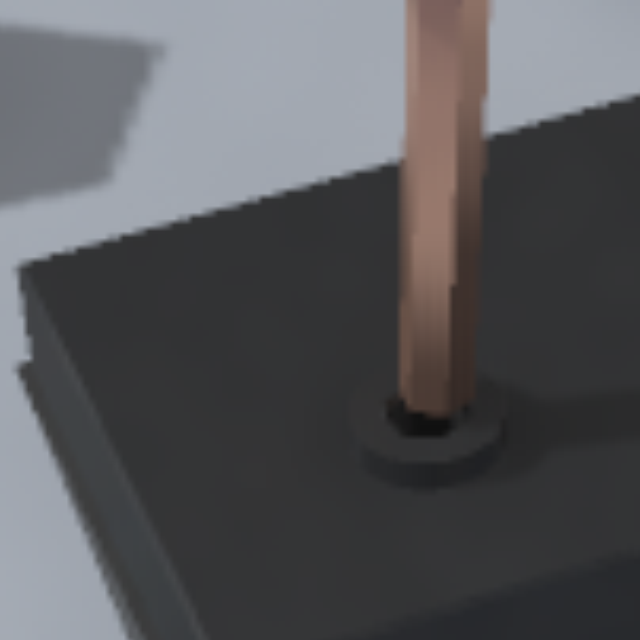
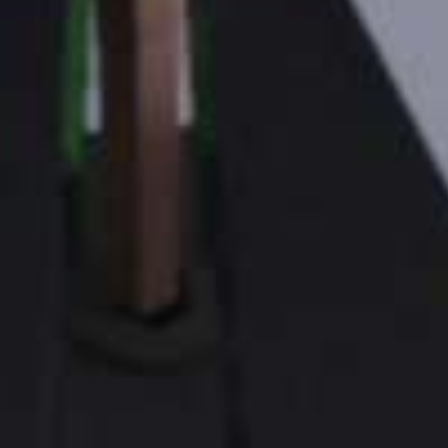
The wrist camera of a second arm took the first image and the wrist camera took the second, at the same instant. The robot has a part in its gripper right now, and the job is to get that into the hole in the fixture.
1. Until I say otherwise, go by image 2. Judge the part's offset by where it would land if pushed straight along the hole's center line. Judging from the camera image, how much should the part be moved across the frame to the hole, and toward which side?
1 mm toward the right
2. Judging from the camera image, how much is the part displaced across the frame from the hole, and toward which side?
1 mm toward the left
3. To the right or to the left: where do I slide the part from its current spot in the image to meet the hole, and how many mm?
To the right, 1 mm
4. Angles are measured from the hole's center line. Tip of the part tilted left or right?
Right
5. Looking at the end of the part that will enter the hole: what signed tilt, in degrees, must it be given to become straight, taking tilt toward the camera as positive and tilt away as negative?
3°
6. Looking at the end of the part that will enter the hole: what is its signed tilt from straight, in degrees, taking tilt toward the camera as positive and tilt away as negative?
-3°
